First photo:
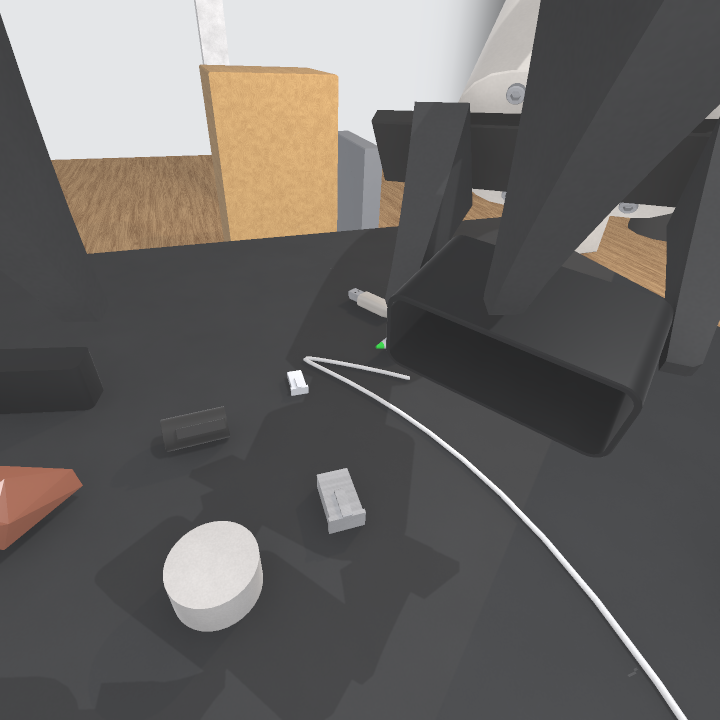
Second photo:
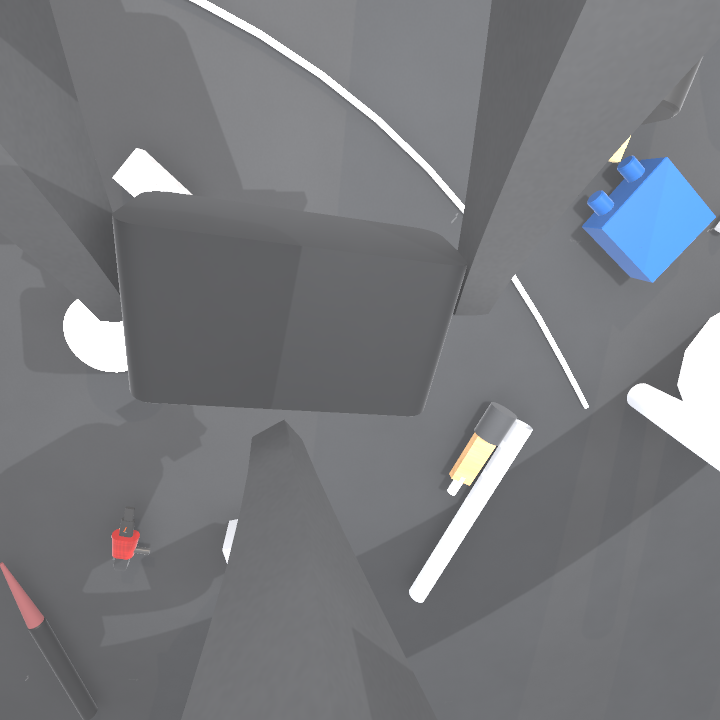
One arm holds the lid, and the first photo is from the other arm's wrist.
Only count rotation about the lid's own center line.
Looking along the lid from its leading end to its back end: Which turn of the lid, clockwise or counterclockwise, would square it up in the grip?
Counterclockwise

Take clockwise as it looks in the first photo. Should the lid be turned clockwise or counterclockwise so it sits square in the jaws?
Counterclockwise

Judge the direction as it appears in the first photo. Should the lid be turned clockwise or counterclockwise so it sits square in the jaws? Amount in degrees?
Counterclockwise, 5°

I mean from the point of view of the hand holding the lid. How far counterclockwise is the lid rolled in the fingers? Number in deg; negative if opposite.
5
